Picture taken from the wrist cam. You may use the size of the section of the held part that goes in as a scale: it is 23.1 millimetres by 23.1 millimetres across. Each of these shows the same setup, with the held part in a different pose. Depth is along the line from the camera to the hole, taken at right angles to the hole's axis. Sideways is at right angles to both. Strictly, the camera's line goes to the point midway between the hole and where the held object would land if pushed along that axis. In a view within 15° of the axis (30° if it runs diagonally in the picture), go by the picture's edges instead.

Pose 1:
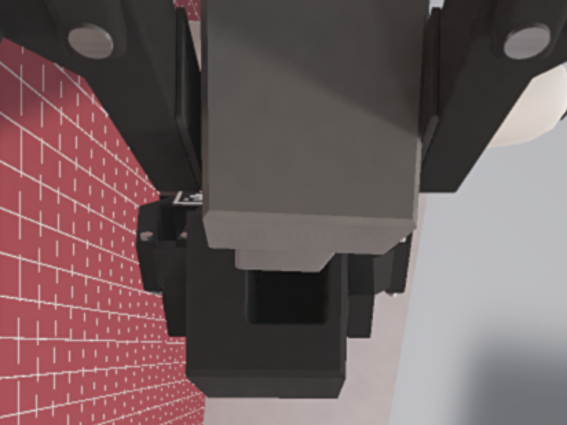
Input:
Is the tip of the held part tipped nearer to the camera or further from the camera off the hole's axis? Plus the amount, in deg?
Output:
11° further

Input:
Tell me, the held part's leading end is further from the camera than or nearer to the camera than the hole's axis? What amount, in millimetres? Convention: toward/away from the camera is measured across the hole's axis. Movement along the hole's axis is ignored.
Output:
7.0 mm further

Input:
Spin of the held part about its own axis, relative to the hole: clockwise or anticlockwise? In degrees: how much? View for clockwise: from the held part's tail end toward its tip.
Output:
0°

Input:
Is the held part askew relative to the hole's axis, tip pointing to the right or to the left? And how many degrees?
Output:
5° left

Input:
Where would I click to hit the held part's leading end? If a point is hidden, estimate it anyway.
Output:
[279, 225]

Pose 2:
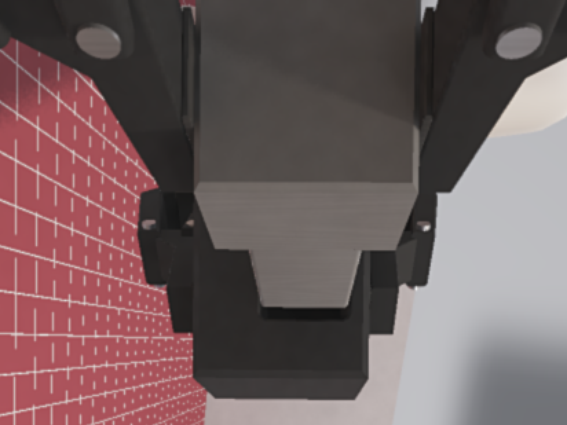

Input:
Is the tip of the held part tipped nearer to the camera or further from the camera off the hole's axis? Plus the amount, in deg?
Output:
0°

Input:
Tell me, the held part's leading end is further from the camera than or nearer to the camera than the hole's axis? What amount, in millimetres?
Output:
0.0 mm

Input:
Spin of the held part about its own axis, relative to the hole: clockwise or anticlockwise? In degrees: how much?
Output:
0°

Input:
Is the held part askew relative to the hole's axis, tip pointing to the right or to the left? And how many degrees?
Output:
0°

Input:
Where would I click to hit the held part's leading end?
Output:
[304, 265]

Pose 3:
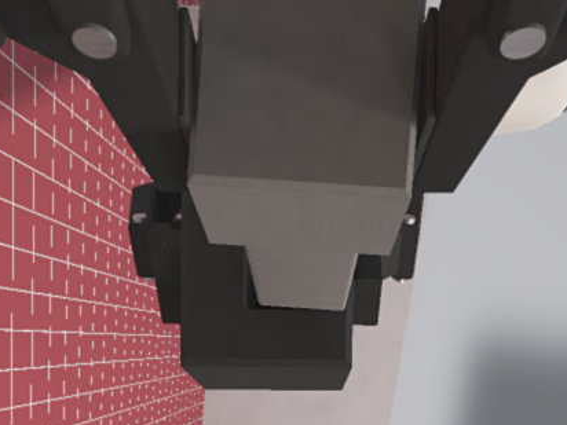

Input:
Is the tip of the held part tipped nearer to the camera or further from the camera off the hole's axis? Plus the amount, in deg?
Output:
0°

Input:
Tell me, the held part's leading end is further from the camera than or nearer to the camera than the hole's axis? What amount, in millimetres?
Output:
4.3 mm nearer

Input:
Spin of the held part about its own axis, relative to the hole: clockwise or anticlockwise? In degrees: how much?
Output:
4° clockwise

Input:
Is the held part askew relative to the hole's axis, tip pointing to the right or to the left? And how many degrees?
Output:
0°

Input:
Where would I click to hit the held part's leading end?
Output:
[304, 265]

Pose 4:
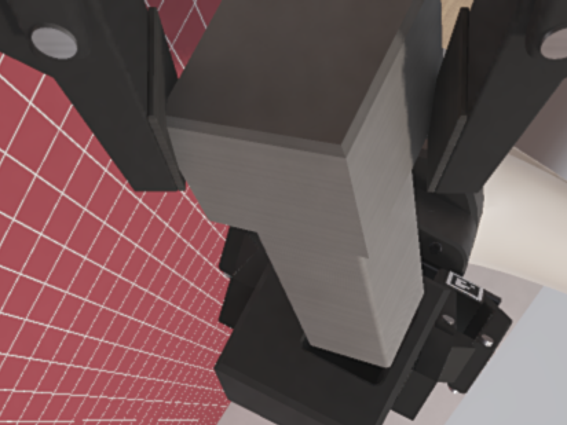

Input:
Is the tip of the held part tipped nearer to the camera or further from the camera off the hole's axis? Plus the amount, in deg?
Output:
6° nearer

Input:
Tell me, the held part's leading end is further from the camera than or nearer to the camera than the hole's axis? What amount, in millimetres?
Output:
1.7 mm nearer

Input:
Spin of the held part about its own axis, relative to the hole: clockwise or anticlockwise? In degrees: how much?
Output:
3° anticlockwise

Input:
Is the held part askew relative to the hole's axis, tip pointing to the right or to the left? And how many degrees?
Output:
20° right

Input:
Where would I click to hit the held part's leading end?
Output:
[366, 319]

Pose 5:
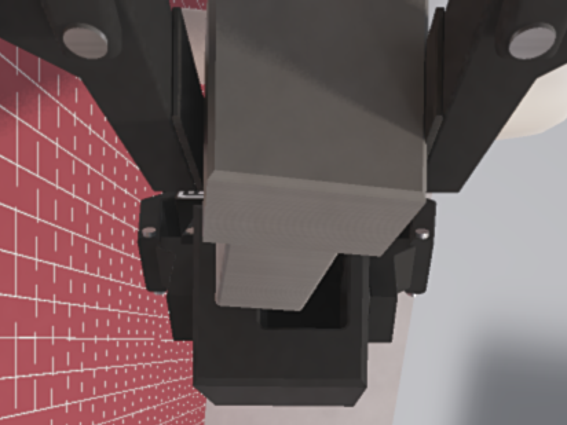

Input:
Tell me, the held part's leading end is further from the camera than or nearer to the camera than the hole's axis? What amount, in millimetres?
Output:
2.8 mm further

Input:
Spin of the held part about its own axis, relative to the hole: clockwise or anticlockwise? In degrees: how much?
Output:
0°

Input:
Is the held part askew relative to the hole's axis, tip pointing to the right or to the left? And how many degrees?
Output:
11° left

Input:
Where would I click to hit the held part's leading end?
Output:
[259, 266]

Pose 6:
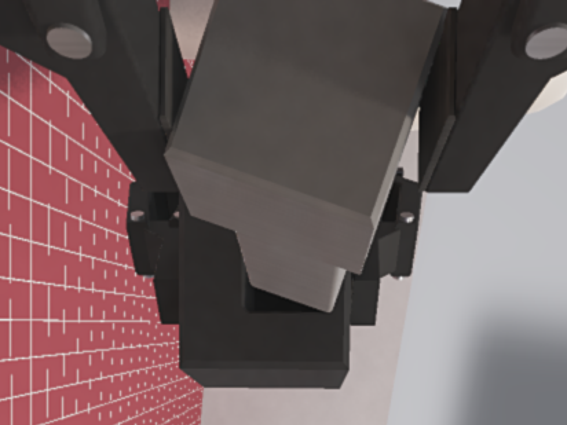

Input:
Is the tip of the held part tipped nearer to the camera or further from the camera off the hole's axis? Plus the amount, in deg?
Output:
0°

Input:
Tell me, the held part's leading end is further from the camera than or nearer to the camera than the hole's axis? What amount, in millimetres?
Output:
1.8 mm nearer

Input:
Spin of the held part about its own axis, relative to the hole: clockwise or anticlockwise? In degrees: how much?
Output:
19° clockwise

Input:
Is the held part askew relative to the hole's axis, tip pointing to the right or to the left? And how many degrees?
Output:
0°

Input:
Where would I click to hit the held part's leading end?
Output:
[304, 259]

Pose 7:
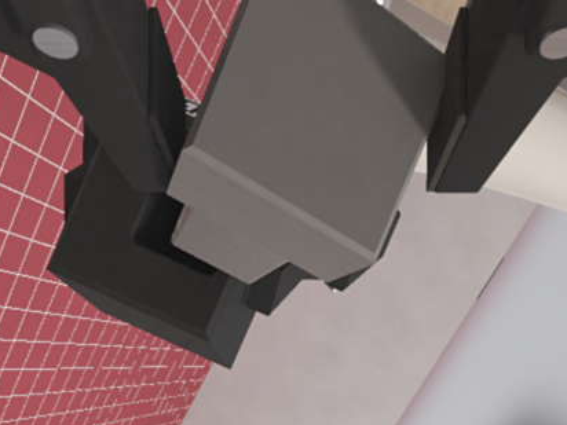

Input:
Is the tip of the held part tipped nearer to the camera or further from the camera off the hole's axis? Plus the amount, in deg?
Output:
16° further

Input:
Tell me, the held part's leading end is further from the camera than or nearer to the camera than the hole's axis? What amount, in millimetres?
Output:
8.4 mm nearer

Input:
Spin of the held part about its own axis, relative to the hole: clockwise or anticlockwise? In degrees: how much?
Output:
1° anticlockwise

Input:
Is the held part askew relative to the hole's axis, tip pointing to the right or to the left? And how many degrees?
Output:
14° left

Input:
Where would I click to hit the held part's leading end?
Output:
[227, 223]

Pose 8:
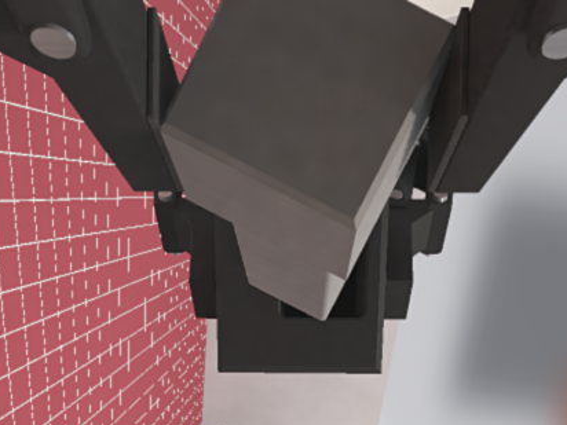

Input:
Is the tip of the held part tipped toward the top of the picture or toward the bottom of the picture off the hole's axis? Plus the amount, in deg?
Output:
13° down

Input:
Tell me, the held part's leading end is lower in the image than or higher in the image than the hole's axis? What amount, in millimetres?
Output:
0.4 mm higher

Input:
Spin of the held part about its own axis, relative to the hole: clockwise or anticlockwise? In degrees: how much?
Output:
27° clockwise

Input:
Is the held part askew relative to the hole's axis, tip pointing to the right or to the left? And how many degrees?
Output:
0°

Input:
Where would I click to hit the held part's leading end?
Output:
[305, 265]
